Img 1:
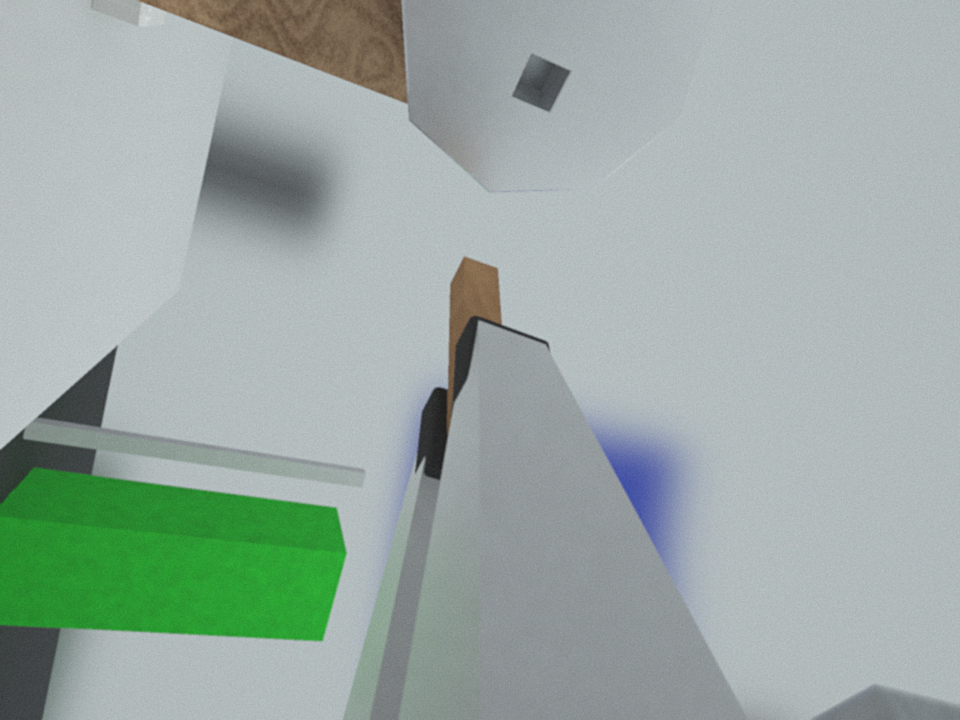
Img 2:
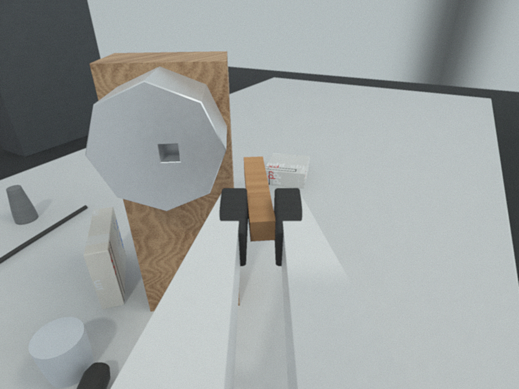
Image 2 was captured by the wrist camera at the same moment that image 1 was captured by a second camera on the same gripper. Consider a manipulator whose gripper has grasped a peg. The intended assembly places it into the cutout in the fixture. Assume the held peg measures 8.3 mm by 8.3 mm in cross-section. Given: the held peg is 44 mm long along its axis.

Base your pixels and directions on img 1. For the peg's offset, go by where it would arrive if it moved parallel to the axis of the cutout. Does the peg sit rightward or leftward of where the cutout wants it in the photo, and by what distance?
Leftward, 24.1 mm
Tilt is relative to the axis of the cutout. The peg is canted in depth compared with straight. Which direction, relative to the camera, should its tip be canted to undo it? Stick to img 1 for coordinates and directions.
Toward the camera
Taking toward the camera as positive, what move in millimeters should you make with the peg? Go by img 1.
30.4 mm
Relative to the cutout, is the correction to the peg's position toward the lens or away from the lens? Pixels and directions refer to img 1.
Toward the lens
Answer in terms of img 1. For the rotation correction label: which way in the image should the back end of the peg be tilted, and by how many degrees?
Right, 4°
